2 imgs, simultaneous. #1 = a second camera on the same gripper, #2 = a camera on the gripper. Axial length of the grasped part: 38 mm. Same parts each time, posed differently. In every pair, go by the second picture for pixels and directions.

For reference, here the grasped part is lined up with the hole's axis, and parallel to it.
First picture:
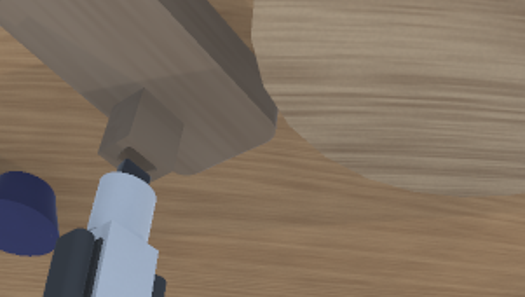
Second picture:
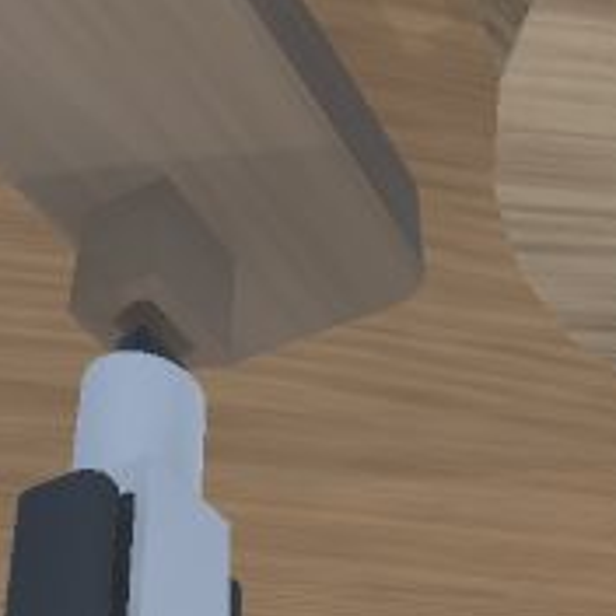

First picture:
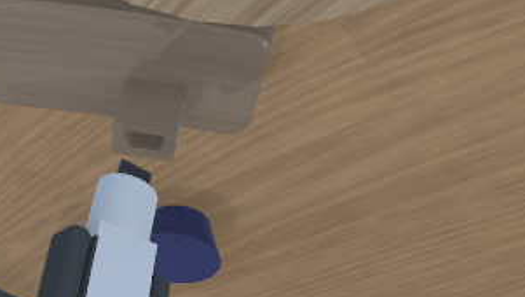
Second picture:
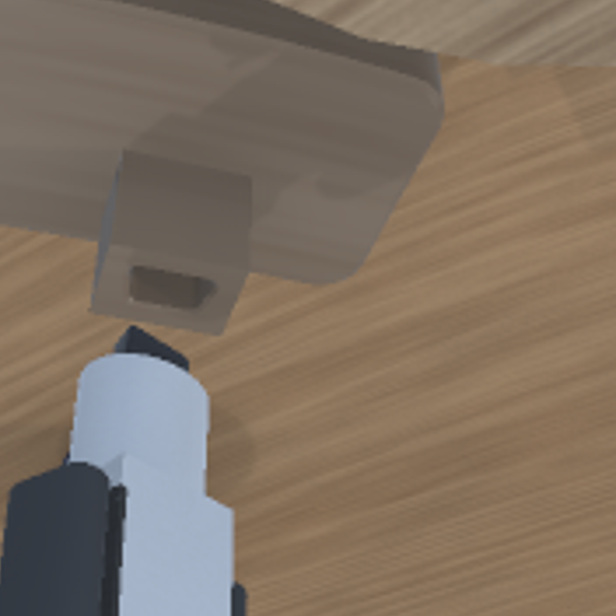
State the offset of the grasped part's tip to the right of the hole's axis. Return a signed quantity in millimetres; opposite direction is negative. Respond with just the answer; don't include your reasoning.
-2
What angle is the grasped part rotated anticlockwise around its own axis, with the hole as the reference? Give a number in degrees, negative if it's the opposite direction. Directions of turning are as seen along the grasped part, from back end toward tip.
-28
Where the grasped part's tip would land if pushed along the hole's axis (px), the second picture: [152, 306]
